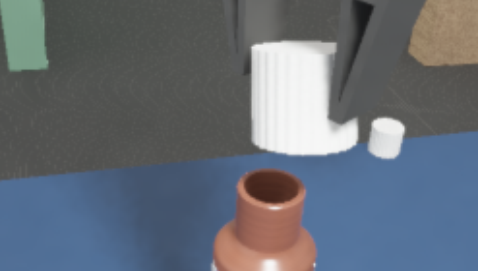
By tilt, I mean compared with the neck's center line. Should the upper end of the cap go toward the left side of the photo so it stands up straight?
No
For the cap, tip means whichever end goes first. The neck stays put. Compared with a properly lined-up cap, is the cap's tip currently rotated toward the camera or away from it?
The tip is rotated 16° toward the camera.
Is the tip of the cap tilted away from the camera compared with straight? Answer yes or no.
no
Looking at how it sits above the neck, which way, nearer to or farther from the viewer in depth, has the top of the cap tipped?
Away from the viewer
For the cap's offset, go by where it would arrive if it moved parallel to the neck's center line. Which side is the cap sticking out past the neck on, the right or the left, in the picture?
right
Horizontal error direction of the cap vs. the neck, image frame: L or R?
R
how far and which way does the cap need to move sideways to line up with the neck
6 mm left
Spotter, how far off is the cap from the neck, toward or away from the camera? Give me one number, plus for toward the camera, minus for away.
+2 mm
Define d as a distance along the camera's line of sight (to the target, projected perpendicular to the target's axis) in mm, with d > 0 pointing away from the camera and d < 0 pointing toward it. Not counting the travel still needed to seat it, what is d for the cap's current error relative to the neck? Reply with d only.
-2
